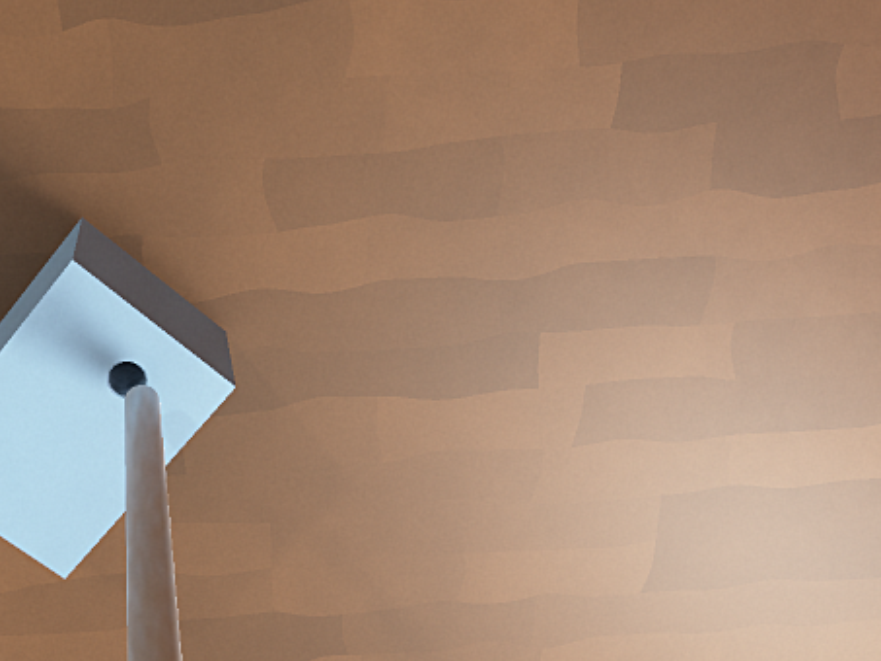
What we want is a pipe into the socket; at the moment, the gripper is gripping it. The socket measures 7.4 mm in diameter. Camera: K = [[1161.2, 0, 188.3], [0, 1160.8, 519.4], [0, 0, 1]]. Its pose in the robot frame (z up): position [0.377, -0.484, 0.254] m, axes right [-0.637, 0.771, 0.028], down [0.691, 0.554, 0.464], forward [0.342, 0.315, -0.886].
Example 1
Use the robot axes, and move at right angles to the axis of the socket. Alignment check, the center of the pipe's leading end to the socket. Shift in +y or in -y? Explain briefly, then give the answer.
Move right ≈ -3.1 mm, along [-0.59, 0.81, 0.00]
Move away from the camera ≈ -1.6 mm, along [0.81, 0.59, 0.00]
y: -3.1 × 0.81 + -1.6 × 0.59 = -3.5 mm
So: -y

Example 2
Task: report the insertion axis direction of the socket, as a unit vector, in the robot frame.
[0.00, 0.00, -1.00]

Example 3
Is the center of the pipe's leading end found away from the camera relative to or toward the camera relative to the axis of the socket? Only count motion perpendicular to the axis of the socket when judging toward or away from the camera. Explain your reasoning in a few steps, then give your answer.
Tip at (142, 401), socket at (127, 379)
Gap along the axis ≈ 7.4 mm
Pushed straight in, it lands at (142, 387)
Its miss has a component of 7.5 px away from the camera
Scale that way ≈ 4.69 px/mm
Offset = 7.5 / 4.69 = 1.6 mm
So: Away

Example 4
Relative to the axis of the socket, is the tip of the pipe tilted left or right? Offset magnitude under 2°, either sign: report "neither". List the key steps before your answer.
Tip at (142, 401)
50 mm back along its center line: (147, 520)
If it were straight, that would be at (139, 520)
The difference has a component of 8.2 px right
At about 6.38 px/mm, that's 8.2 / 6.38 = 1.3 mm
Its tail end leans asin(1.3 / 50) = 1° that way, so its tip points left
So: neither

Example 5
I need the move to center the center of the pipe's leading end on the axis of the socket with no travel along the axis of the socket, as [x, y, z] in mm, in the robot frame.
[0.5, -3.4, 0.0]
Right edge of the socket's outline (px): (145, 380)
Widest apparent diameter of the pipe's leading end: 36 px
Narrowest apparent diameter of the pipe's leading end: 33 px
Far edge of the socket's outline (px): (126, 396)
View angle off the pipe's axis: 22°
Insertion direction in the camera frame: [-0.03, -0.46, 0.89]
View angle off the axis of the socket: 21°
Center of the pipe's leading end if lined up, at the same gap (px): (126, 393)
